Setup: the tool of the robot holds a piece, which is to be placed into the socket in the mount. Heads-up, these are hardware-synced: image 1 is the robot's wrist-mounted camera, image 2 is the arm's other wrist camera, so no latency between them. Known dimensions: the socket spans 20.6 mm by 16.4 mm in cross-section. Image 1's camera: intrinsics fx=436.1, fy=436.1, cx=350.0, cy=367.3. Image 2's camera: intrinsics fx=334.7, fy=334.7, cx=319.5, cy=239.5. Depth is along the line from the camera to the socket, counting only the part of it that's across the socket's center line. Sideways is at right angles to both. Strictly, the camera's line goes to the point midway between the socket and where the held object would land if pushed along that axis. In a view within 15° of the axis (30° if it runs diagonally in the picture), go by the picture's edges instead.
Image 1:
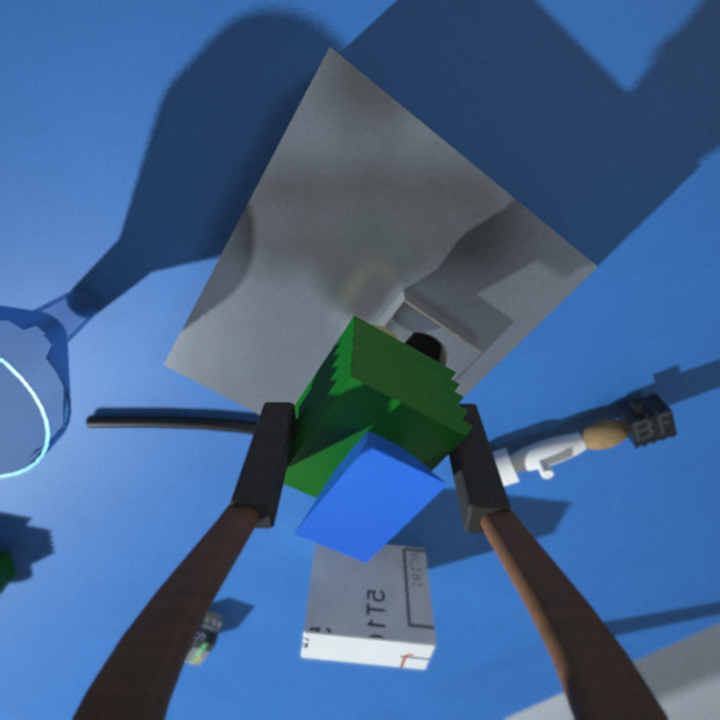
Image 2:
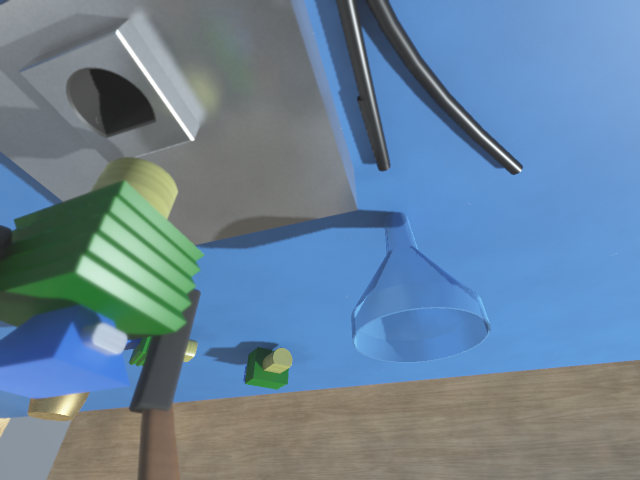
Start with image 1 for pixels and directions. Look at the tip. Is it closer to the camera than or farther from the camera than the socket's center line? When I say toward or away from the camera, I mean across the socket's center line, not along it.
closer
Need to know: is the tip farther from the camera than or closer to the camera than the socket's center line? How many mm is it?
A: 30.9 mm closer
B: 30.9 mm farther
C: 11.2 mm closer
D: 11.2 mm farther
C
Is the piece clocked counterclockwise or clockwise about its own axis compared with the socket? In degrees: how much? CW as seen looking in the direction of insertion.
counterclockwise, 3.5°
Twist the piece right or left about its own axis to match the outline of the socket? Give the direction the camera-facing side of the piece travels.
right
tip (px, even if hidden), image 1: (368, 353)
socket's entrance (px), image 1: (413, 362)
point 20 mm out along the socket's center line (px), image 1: (419, 401)
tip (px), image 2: (143, 183)
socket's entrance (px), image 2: (112, 109)
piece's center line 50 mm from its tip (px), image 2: (54, 358)
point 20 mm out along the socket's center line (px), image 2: (78, 154)
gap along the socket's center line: 11.3 mm
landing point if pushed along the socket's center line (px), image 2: (155, 159)
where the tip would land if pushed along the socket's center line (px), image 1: (368, 334)
